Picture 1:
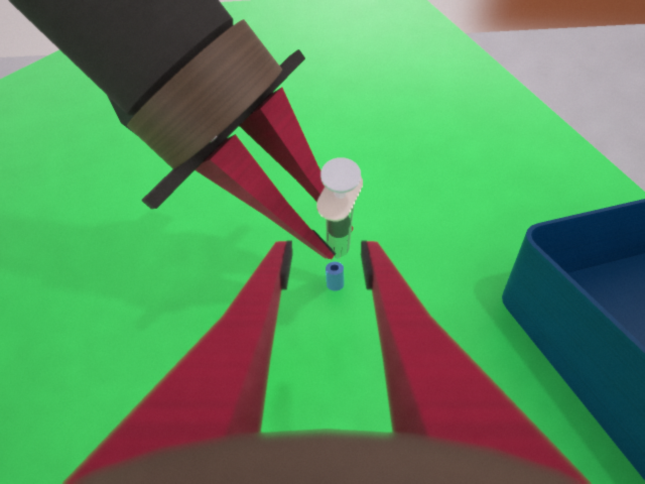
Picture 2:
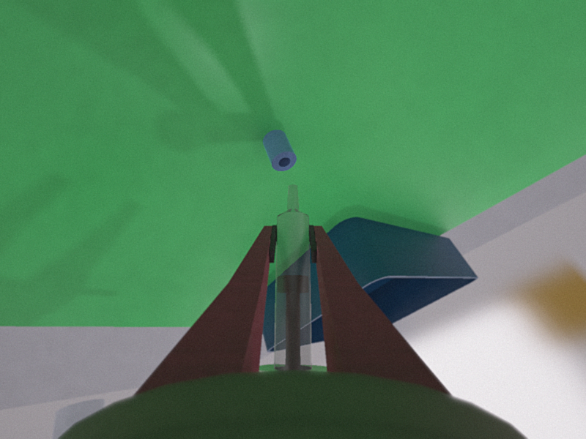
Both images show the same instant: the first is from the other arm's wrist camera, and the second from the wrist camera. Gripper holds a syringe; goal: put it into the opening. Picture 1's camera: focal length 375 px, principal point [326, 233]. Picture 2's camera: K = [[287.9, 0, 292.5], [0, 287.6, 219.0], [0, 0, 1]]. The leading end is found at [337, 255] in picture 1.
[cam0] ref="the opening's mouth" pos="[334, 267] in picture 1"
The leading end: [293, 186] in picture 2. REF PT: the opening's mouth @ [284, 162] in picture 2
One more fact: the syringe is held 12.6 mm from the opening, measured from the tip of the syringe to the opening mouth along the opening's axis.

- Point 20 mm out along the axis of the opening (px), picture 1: [333, 245]
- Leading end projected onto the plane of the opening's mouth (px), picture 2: [284, 167]
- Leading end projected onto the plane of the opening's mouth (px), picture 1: [338, 269]
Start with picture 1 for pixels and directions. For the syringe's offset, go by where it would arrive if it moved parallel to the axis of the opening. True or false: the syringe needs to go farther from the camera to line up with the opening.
True
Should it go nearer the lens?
No
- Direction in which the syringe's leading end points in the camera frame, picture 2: [0.00, -0.95, 0.31]
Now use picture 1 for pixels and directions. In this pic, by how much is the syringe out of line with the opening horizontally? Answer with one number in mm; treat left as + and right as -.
-2.4 mm
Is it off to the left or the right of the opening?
right
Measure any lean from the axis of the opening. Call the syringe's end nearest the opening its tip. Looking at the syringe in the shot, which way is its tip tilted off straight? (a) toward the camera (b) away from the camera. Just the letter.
b
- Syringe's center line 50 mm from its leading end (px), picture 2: [293, 303]
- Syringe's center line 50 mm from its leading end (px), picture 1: [339, 218]
